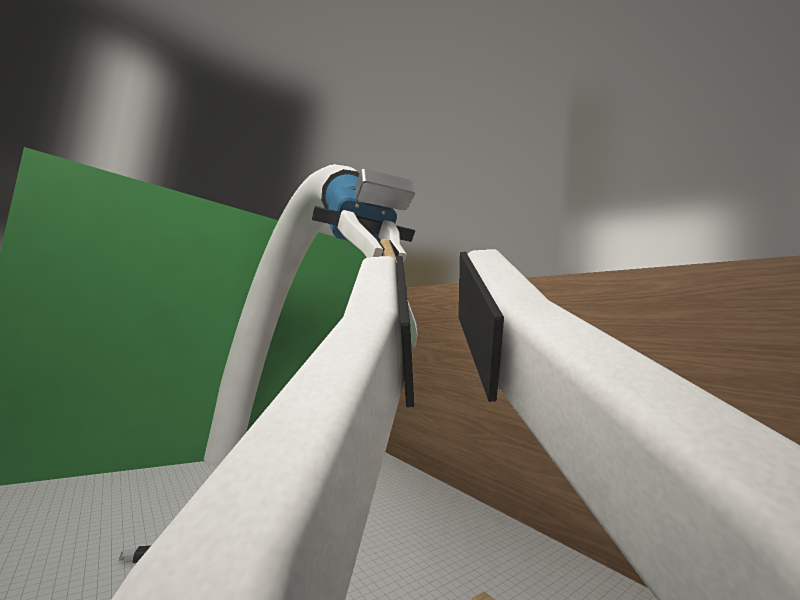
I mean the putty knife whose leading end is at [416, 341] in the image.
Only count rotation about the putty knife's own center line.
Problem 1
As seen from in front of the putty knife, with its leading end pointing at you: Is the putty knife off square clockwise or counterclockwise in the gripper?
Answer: counterclockwise
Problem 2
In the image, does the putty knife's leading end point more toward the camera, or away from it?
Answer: toward
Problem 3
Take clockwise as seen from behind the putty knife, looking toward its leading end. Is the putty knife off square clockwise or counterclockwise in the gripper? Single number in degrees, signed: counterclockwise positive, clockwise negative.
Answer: -15.3
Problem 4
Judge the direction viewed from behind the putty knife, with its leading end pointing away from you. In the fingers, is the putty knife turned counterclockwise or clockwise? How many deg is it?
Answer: clockwise, 15.3 degrees
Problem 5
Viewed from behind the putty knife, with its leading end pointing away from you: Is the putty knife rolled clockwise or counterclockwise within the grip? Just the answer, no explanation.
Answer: clockwise
